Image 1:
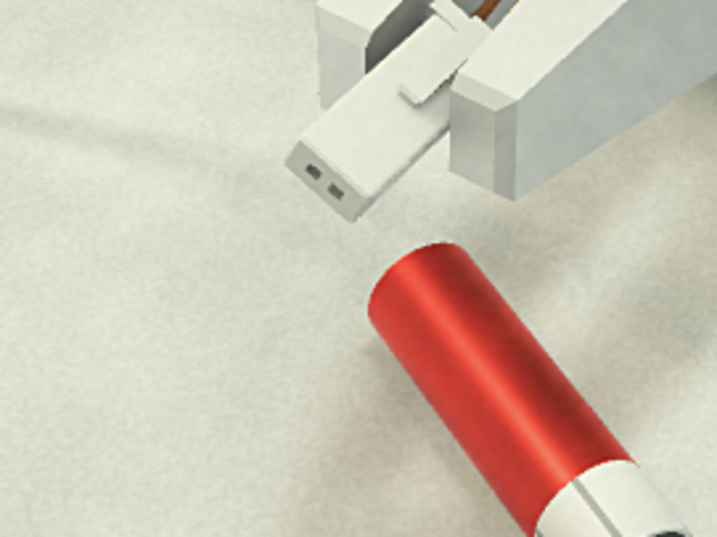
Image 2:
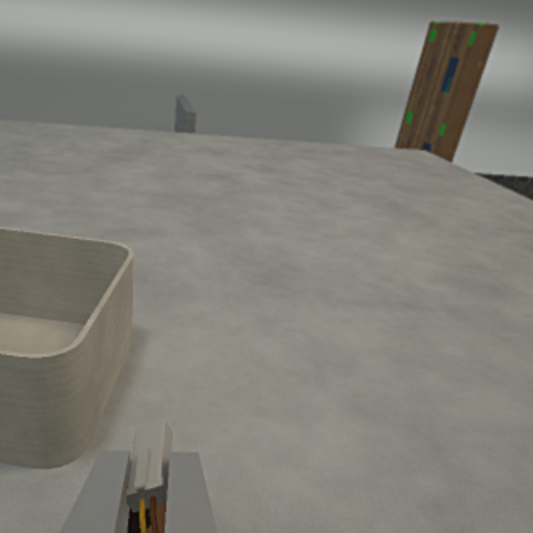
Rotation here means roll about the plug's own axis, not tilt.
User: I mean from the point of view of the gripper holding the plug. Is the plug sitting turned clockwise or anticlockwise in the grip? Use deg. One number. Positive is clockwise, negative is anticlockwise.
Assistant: -25.1

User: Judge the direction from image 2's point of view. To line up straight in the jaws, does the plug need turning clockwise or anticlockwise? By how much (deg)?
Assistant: Clockwise, 25.1 degrees

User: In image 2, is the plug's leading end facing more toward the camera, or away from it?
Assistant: Away

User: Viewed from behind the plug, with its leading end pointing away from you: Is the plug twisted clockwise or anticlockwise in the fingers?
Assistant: Anticlockwise
